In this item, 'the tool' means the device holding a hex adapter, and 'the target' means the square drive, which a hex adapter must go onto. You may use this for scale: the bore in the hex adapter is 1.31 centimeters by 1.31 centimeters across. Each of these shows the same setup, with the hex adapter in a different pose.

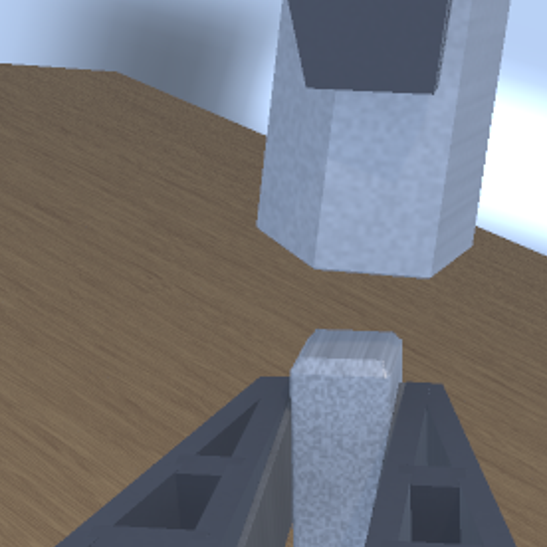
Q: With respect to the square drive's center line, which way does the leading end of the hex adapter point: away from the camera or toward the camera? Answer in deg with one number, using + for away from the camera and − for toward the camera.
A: 3.9

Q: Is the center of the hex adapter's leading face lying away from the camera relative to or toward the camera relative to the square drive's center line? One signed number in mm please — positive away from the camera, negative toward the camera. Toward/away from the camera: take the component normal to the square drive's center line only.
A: 5
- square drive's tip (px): (348, 344)
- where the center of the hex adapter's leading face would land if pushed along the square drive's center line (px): (366, 329)
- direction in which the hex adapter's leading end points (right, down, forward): [-0.14, 0.97, 0.21]

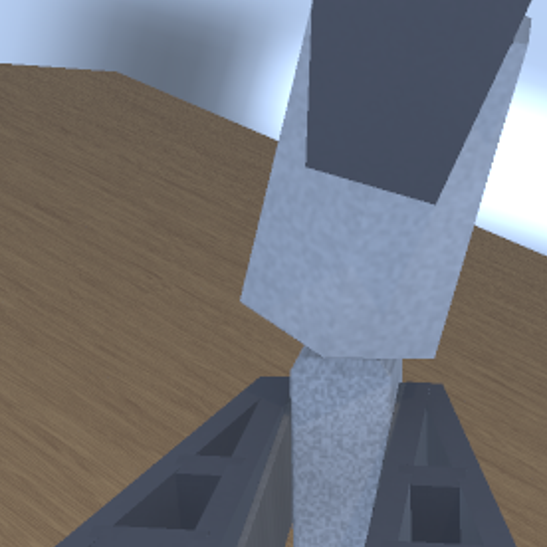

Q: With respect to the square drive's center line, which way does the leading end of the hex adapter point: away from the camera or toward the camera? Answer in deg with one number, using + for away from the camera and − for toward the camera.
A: 8.9

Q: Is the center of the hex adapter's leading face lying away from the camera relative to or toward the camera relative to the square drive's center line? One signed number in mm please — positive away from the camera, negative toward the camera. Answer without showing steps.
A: 0
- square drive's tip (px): (348, 344)
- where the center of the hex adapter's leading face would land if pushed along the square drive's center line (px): (347, 344)
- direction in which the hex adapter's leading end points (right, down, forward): [-0.26, 0.93, 0.27]

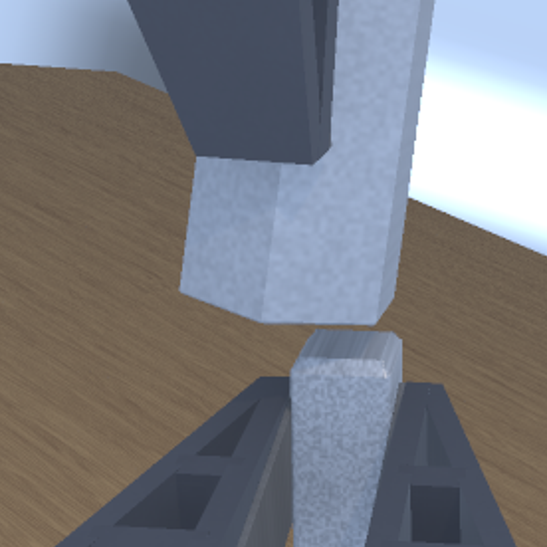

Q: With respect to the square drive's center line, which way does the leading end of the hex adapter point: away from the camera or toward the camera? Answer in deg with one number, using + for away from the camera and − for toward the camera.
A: -4.8

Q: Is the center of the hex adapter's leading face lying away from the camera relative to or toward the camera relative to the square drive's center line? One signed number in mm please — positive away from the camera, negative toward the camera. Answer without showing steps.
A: 1
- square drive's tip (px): (348, 344)
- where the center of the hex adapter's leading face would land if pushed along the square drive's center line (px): (291, 342)
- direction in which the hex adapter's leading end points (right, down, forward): [-0.14, 0.99, 0.05]

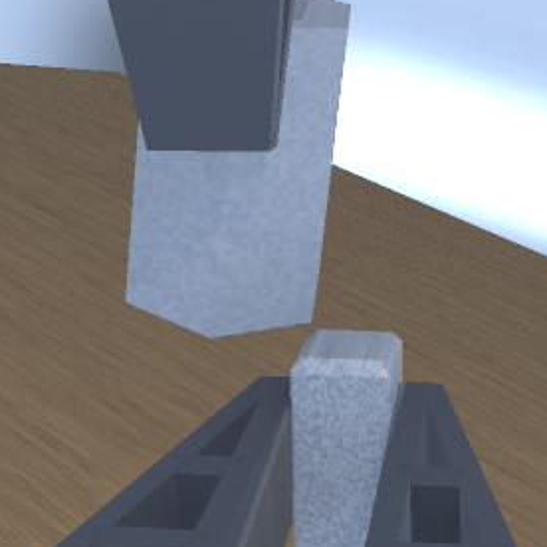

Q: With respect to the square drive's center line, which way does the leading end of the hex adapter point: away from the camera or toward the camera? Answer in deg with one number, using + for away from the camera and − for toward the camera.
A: 7.6

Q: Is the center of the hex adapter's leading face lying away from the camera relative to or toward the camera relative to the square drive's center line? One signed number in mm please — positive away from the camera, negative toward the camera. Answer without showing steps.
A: 16
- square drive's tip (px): (348, 344)
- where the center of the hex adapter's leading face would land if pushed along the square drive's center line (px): (226, 307)
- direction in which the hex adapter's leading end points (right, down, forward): [-0.14, 0.96, 0.26]

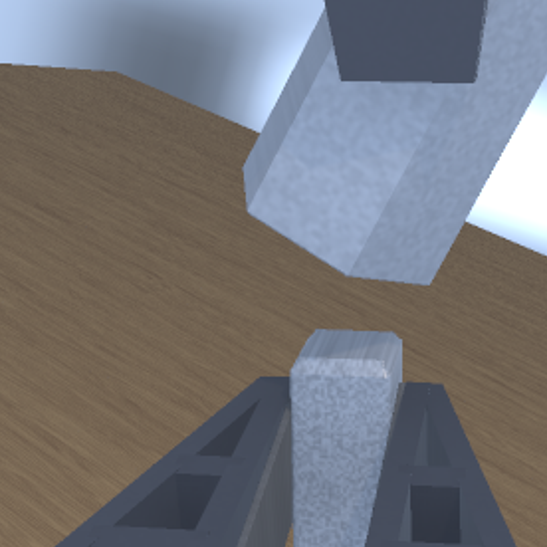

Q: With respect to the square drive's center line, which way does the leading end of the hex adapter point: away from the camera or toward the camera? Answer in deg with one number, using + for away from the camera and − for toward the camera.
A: 4.8
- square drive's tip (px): (348, 344)
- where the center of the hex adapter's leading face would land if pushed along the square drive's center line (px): (334, 344)
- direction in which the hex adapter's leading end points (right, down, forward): [-0.47, 0.87, 0.17]

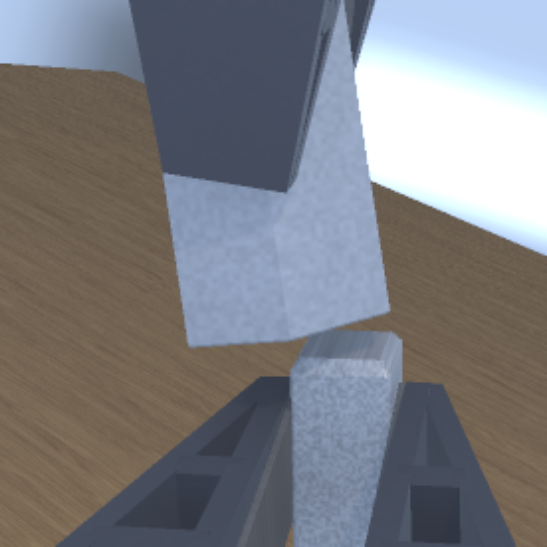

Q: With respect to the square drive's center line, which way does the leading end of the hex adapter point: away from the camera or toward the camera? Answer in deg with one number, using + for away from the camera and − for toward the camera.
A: -10.4

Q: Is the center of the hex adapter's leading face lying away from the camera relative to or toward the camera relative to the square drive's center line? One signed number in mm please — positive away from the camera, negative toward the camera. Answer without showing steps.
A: 1
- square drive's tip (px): (348, 344)
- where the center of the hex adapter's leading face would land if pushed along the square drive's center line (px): (291, 342)
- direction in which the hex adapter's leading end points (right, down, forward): [0.15, 0.99, -0.01]

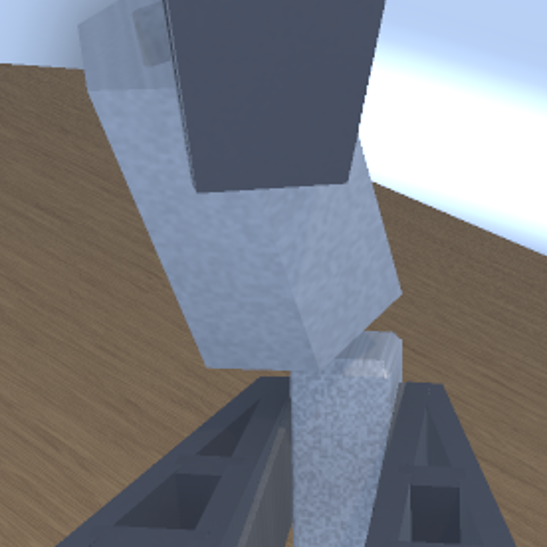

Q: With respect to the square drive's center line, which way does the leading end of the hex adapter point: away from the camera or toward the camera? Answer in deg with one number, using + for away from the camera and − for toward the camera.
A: 25.0

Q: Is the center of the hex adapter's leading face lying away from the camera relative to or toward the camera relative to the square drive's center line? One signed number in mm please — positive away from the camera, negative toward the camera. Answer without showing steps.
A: -2
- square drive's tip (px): (348, 344)
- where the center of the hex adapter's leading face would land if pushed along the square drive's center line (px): (294, 350)
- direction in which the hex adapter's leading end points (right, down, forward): [0.17, 0.81, 0.56]

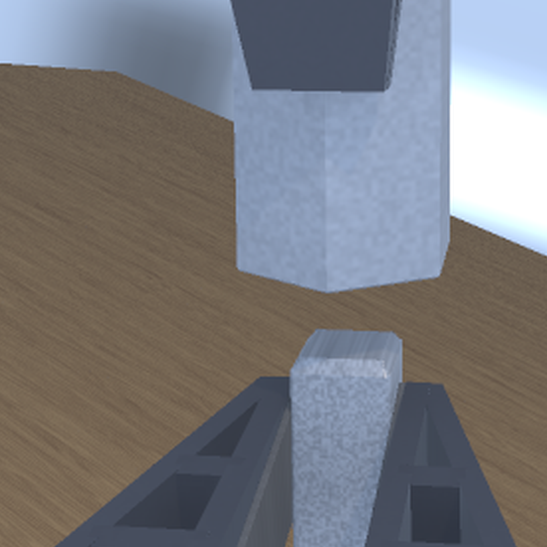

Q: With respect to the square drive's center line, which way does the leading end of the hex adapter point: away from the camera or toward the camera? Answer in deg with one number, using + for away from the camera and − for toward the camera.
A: 0.0

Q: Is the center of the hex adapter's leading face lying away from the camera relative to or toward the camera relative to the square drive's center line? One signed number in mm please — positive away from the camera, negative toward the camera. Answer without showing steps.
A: 0
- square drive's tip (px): (348, 344)
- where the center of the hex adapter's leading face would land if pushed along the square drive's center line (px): (348, 344)
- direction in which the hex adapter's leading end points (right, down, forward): [-0.01, 0.99, 0.15]
